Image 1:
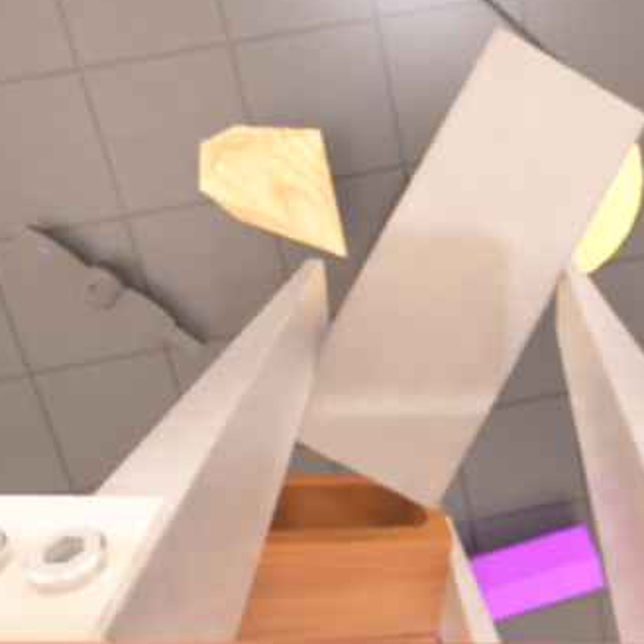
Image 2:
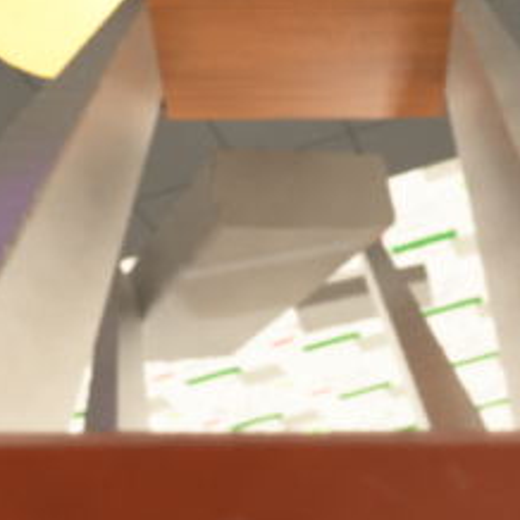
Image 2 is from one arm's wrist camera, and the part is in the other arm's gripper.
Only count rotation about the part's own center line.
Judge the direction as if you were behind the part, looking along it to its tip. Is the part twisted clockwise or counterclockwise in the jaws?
Counterclockwise
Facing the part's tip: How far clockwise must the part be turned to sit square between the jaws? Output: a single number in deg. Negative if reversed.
-8
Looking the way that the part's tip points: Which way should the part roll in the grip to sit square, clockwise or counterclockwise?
Clockwise
